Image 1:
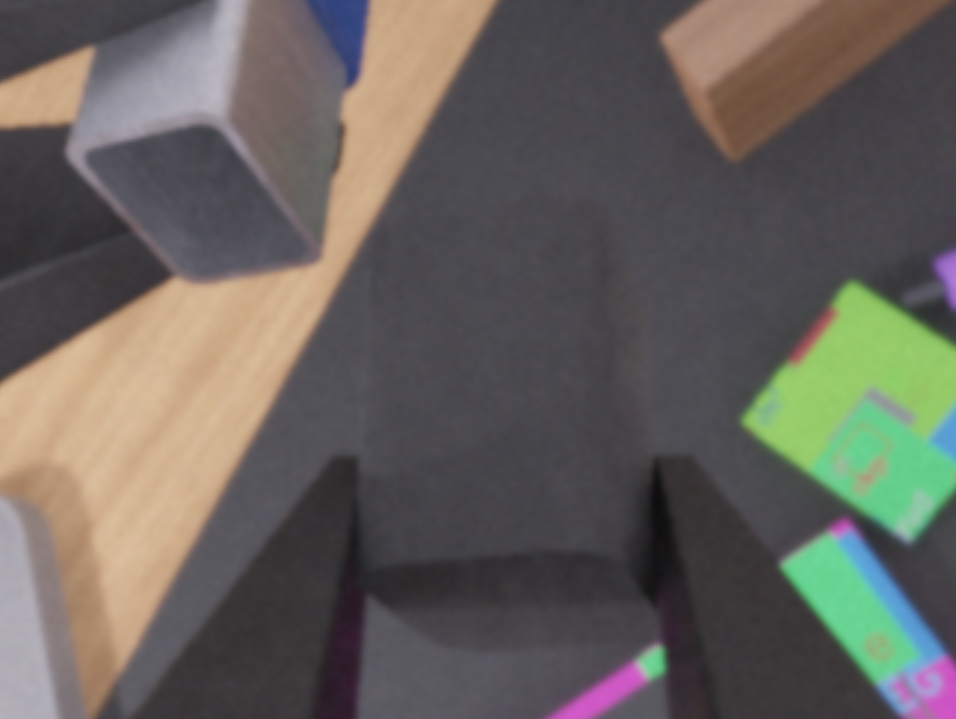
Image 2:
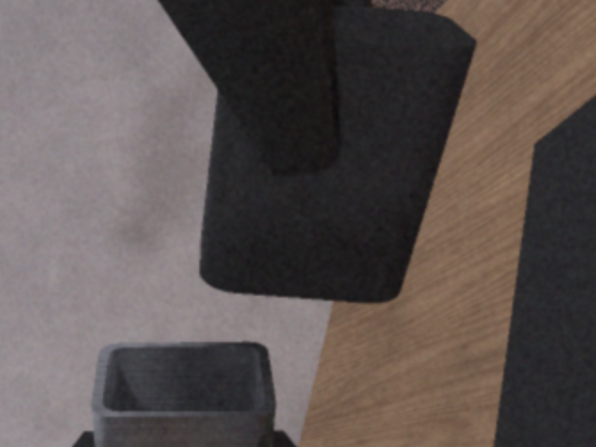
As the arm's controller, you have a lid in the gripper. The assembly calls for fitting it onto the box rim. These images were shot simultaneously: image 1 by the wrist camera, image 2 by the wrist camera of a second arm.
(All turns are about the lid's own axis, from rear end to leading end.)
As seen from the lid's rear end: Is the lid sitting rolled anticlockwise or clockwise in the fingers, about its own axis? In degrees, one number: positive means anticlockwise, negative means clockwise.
16
